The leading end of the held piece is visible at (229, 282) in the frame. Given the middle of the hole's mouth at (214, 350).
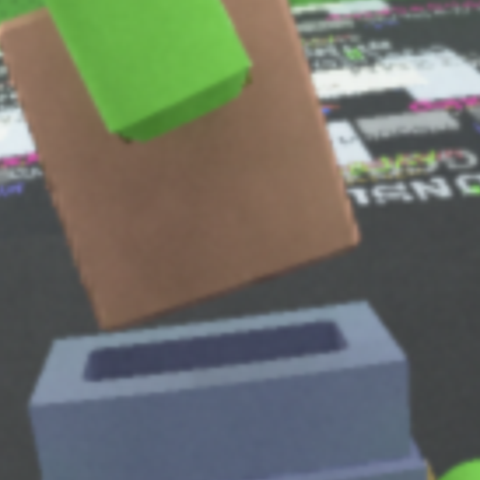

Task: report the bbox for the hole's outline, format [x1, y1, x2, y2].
[80, 318, 351, 383]
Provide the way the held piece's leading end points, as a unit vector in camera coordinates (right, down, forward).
[0.32, 0.93, 0.19]
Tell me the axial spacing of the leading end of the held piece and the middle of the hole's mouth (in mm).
7.9
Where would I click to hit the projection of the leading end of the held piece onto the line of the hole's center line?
(205, 280)
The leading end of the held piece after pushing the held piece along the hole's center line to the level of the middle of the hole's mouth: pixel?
(237, 353)
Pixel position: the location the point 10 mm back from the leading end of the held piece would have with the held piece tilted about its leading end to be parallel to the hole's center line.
(217, 187)
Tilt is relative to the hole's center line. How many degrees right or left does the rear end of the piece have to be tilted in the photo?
11° right.
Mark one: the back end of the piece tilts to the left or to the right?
left
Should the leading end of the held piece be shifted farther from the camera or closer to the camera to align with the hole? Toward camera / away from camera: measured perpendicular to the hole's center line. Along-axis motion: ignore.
farther
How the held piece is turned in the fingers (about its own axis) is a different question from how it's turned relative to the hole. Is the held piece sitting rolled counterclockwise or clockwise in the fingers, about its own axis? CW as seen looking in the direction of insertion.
counterclockwise
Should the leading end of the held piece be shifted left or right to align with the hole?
left
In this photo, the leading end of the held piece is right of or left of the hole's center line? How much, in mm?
2.4 mm right
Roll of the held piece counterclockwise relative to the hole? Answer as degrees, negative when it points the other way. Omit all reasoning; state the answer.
4
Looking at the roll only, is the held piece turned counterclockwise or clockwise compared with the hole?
counterclockwise
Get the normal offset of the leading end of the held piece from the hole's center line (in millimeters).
3.1
